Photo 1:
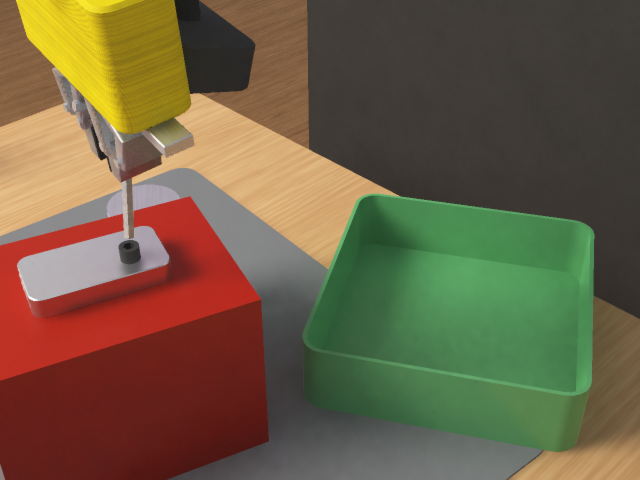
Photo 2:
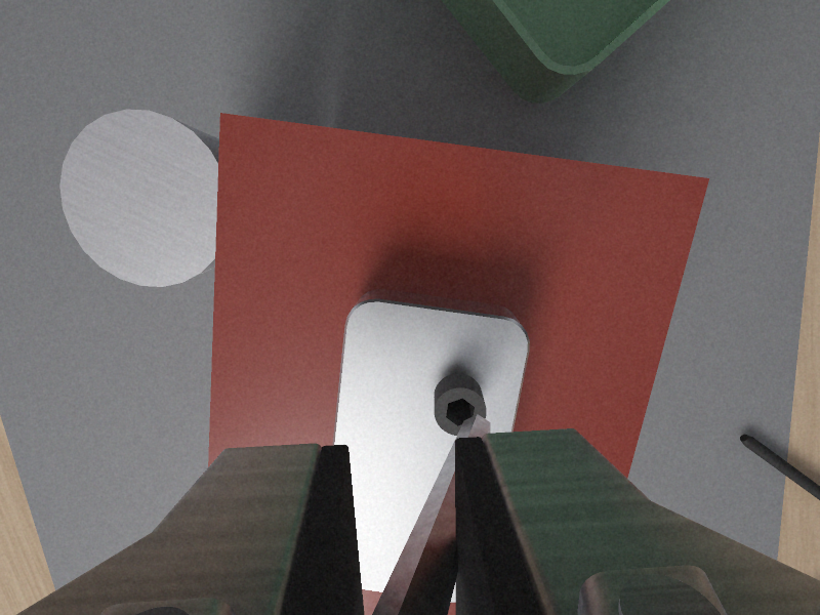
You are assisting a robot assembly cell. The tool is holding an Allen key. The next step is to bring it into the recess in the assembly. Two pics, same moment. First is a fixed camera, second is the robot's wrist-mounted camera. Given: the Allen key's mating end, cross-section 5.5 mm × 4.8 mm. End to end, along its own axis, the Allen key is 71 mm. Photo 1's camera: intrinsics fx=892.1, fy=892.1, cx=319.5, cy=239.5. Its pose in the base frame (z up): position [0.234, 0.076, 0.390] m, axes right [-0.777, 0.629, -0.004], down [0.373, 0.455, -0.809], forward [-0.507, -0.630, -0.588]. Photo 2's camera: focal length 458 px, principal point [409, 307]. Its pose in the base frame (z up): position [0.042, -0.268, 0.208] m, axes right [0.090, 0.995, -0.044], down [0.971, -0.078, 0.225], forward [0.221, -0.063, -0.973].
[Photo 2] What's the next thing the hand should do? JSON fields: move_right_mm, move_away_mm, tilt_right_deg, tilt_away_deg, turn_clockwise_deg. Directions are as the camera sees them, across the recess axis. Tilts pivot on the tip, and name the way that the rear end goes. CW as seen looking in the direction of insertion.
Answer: {"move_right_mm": -2.7, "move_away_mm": -0.3, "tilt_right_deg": 10, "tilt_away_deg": 12, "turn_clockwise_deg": 10}

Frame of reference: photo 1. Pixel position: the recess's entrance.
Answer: [128, 246]

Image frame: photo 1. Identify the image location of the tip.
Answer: [129, 237]

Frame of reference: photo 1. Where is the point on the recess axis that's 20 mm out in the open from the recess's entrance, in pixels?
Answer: [123, 213]

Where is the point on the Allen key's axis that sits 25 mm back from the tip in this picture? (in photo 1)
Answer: [127, 189]

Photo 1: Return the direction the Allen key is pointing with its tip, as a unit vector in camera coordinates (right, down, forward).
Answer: [-0.03, 0.94, 0.35]

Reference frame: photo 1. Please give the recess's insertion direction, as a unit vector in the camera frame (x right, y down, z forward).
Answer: [0.00, 0.81, 0.59]

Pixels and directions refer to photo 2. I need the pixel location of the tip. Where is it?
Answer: [477, 428]

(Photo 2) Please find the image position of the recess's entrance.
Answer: [460, 412]

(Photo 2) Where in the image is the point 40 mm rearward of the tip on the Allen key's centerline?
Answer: [434, 551]

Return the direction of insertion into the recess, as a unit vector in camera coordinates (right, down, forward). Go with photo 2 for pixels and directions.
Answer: [0.04, -0.23, 0.97]

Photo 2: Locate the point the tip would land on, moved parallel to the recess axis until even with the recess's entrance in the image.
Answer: [474, 411]

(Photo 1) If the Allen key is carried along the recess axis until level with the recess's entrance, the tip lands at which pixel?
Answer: [131, 248]

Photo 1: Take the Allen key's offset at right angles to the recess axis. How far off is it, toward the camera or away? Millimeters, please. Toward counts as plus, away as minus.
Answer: +2.5 mm

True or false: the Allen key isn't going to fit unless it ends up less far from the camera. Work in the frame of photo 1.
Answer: False

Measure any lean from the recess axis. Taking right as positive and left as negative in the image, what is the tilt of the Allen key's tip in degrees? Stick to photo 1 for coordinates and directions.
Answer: -5.9°

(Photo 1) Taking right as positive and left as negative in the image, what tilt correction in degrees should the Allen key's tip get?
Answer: 5.9°
